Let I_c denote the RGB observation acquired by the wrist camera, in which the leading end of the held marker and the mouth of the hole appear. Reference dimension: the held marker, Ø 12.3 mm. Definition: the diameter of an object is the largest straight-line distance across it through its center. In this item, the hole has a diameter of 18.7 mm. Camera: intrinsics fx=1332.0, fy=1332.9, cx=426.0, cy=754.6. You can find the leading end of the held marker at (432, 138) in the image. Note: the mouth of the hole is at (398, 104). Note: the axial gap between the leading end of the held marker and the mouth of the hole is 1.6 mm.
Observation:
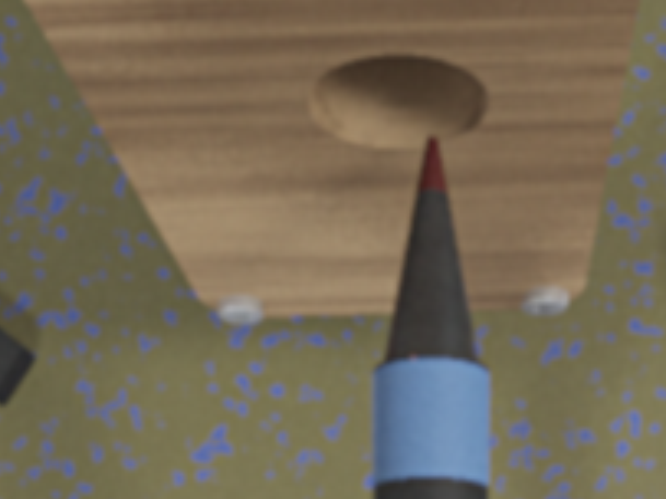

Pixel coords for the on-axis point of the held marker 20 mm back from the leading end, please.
(431, 328)

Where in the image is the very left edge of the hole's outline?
(307, 105)

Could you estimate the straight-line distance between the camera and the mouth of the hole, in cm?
15.2 cm

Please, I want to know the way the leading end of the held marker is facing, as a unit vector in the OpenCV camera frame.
[0.01, -1.00, 0.00]

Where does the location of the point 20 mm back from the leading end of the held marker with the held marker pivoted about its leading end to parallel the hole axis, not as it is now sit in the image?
(434, 326)

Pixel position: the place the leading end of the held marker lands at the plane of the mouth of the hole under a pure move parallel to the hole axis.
(432, 122)

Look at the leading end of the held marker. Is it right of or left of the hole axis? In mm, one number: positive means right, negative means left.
3.5

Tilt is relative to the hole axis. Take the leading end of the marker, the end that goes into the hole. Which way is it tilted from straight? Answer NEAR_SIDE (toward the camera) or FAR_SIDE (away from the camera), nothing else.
NEAR_SIDE

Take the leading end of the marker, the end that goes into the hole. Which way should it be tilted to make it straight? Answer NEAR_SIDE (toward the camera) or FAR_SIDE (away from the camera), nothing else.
FAR_SIDE

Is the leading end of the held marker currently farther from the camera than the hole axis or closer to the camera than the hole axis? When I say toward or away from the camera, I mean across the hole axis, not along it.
Farther

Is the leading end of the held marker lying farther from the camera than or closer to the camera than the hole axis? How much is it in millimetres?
3.8 mm farther

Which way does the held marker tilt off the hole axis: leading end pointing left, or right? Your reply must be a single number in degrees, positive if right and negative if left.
1
